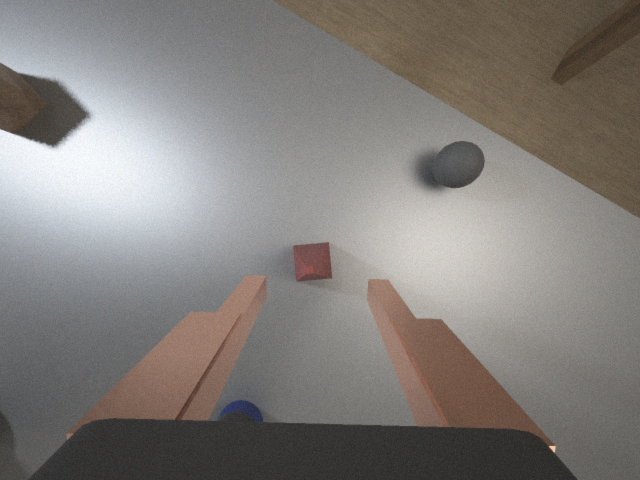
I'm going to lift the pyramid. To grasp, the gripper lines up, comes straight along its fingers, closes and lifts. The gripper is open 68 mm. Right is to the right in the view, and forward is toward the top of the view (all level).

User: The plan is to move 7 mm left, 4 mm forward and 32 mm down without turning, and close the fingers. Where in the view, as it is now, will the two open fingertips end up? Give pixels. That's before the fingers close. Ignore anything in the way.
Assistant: [267, 274] and [350, 276]

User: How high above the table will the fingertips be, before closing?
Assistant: 33 mm

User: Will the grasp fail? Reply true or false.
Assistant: false

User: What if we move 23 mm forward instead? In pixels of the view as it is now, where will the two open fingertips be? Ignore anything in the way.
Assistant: [267, 251] and [367, 254]

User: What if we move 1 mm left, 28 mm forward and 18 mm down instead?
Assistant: [271, 245] and [361, 248]

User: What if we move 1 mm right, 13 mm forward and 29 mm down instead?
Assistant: [275, 263] and [360, 265]

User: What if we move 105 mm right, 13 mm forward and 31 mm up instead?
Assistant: [446, 272] and [569, 275]
